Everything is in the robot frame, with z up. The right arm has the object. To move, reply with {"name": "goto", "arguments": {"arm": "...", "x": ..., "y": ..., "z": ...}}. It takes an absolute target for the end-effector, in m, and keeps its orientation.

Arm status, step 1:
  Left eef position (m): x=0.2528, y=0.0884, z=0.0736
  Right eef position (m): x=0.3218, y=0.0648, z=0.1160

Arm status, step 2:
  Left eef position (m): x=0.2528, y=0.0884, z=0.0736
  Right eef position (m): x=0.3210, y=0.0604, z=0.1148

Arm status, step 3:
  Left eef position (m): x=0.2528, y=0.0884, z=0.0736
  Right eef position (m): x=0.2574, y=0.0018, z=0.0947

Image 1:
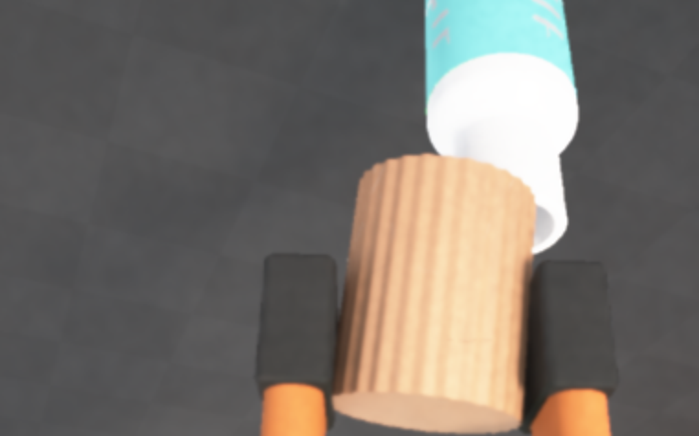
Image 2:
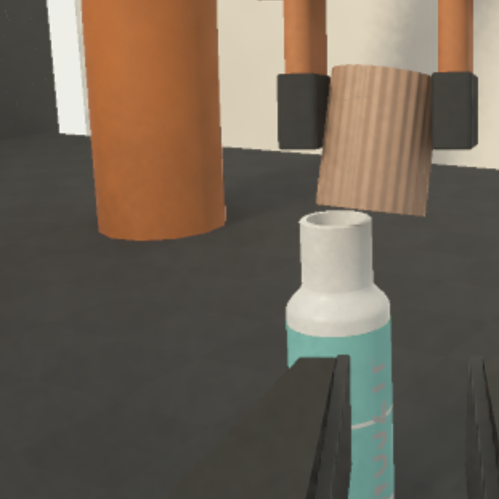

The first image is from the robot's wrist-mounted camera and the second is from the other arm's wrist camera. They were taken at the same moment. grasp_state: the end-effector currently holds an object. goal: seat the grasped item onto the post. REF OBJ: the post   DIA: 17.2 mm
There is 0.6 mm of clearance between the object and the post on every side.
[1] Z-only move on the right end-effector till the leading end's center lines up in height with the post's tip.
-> {"name": "goto", "arguments": {"arm": "right", "x": 0.2574, "y": 0.0018, "z": 0.0890}}

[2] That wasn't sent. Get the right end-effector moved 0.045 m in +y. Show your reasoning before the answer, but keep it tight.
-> Now at x=0.2574, y=0.0018, z=0.0947
Move by x=0.0000, y=0.0450, z=0.0000
x: 0.2574 + 0.0000 = 0.2574
y: 0.0018 + 0.0450 = 0.0468
z: 0.0947 + 0.0000 = 0.0947
So: {"name": "goto", "arguments": {"arm": "right", "x": 0.2574, "y": 0.0468, "z": 0.0947}}
